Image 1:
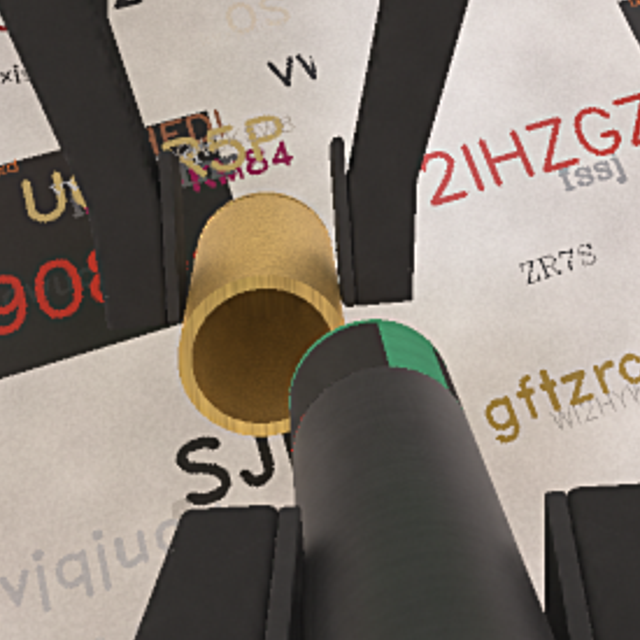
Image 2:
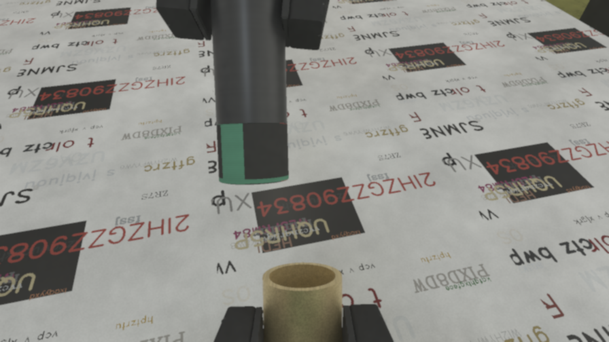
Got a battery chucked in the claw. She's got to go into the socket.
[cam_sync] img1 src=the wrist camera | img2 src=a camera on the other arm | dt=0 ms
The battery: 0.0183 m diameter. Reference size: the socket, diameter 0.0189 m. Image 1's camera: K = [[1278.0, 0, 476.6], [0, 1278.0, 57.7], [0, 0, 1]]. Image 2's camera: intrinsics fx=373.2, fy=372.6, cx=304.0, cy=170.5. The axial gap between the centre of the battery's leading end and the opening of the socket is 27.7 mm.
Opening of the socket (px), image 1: (264, 356)
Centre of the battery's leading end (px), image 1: (370, 396)
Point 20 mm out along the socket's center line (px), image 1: (263, 420)
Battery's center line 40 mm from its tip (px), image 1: (412, 584)
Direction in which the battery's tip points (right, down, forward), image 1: [-0.17, -0.13, 0.98]
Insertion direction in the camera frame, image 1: [-0.16, -0.15, 0.98]
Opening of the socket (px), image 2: (302, 275)
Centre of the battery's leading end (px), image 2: (254, 180)
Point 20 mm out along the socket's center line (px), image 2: (301, 205)
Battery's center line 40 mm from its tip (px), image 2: (248, 24)
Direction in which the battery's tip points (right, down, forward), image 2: [0.02, 0.99, 0.10]
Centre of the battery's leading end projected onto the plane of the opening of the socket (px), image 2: (256, 282)
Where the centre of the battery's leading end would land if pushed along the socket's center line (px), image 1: (354, 312)
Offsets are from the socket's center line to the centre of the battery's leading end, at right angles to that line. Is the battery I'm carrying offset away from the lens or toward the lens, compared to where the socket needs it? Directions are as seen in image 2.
It's offset toward the lens.
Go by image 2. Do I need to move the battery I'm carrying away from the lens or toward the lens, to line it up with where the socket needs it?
I need to move it away from the lens.
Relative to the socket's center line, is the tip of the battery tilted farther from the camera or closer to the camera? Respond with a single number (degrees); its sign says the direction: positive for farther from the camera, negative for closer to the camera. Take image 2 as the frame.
1
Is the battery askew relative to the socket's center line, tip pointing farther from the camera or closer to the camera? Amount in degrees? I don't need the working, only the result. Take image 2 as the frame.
Farther, 1 degree
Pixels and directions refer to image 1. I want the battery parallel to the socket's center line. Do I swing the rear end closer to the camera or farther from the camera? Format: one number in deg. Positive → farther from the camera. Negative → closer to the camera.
1
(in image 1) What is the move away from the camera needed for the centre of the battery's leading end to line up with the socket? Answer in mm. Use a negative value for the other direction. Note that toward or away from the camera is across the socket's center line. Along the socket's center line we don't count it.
4.7
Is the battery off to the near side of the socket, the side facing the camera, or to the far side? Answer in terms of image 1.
near
